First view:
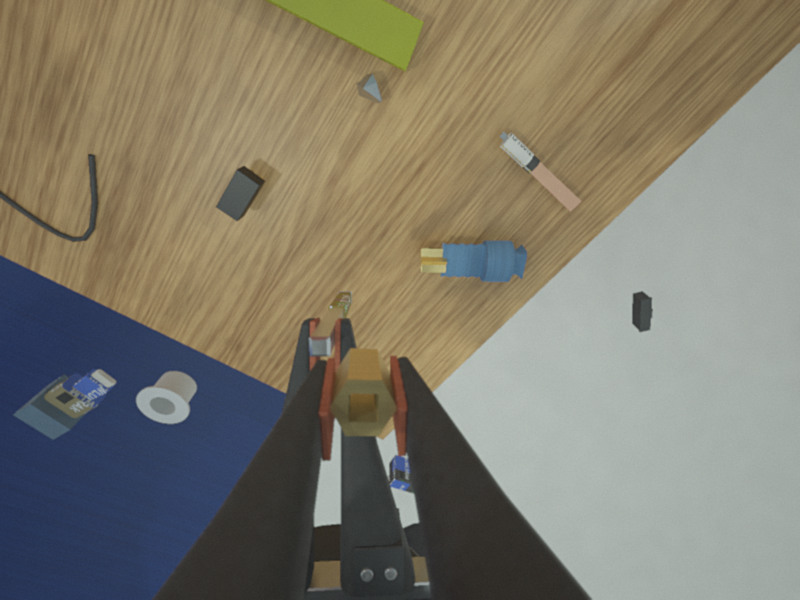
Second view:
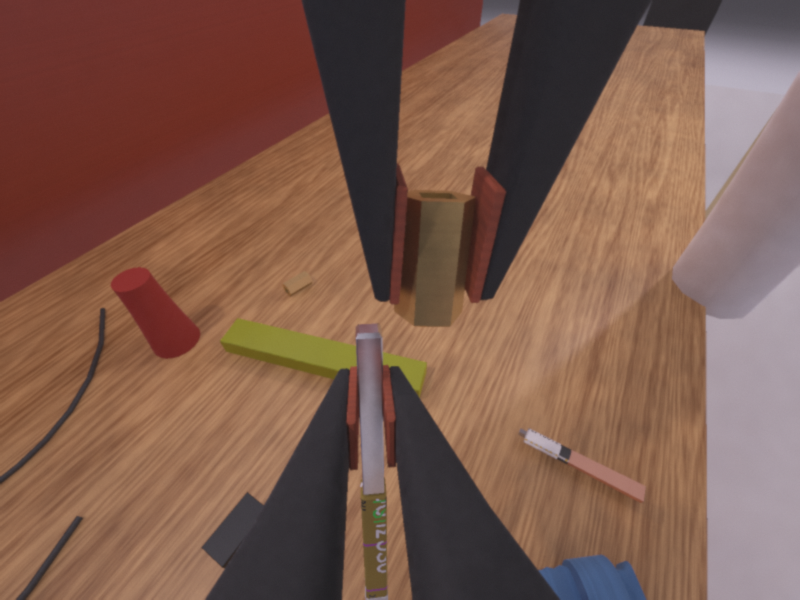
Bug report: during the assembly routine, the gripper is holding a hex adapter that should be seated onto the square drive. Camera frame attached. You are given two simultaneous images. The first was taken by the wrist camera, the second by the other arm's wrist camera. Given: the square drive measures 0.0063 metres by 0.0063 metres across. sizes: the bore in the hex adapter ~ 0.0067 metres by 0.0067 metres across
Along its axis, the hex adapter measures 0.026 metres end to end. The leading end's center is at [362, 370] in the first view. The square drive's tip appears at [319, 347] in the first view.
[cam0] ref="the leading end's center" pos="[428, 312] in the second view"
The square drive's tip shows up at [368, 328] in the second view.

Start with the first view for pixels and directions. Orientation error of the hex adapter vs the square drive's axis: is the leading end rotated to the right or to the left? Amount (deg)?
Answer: Left, 2 degrees

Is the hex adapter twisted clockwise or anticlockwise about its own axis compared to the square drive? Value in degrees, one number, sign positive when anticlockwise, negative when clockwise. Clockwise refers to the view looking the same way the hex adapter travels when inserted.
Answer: -3

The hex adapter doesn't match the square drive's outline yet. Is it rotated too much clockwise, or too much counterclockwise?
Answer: It's rotated too much clockwise.

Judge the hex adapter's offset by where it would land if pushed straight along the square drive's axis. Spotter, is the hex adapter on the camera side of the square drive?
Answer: No

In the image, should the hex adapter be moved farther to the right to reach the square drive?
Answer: No

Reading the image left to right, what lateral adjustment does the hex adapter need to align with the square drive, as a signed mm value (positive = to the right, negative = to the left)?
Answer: -14.3 mm
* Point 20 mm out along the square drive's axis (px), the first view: [308, 368]
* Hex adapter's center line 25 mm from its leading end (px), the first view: [363, 406]
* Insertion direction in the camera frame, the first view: [-0.08, -0.14, 0.99]
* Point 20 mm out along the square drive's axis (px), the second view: [366, 248]
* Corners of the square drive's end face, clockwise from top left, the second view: [357, 323], [378, 322], [380, 333], [357, 334]
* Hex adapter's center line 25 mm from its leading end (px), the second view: [437, 198]
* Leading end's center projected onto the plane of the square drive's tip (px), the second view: [426, 337]
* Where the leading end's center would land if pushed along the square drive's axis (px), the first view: [363, 363]
